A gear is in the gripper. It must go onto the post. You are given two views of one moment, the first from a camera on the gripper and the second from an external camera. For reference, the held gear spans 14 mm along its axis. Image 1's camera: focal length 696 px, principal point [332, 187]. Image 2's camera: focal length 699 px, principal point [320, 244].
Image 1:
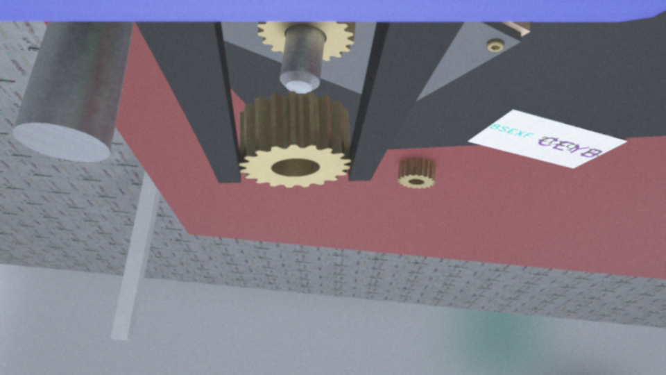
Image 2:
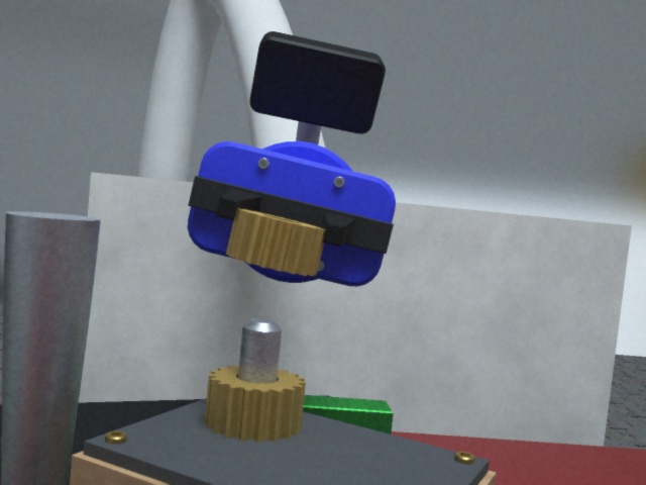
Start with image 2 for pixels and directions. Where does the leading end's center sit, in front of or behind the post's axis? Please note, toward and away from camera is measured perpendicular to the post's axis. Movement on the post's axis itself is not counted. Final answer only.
behind

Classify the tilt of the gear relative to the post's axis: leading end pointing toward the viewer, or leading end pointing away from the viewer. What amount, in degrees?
0.0 deg

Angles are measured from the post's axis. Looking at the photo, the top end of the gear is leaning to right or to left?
right

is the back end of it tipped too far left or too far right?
right
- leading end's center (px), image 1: [294, 117]
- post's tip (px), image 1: [298, 87]
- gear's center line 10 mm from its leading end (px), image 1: [295, 153]
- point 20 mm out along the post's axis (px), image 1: [290, 153]
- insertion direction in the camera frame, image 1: [0.10, -0.93, 0.35]
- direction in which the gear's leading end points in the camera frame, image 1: [-0.04, -0.94, 0.35]
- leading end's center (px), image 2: [271, 264]
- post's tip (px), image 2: [262, 320]
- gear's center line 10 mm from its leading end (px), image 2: [279, 232]
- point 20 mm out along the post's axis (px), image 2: [269, 251]
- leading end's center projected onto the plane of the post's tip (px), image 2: [266, 313]
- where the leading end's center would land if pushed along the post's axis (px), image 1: [300, 65]
